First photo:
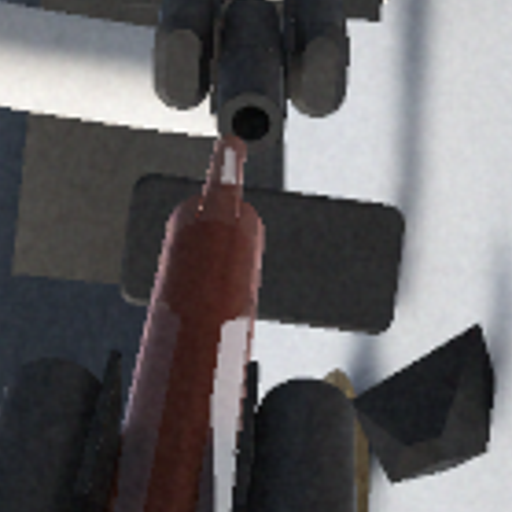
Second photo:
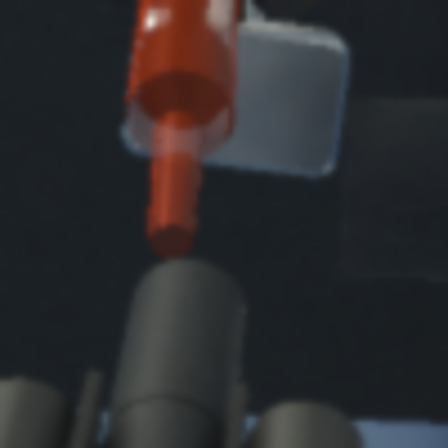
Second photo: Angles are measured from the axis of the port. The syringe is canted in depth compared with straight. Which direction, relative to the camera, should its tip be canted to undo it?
Toward the camera
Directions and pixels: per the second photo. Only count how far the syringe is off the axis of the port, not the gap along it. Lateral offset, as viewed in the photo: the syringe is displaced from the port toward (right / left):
Left
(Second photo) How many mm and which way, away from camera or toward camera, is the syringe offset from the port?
1 mm away from the camera.
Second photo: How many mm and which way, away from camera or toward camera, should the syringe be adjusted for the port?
1 mm toward the camera.
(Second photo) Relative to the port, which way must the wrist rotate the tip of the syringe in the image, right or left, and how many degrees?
Left, 4 degrees
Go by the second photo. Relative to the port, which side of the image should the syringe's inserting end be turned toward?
Left
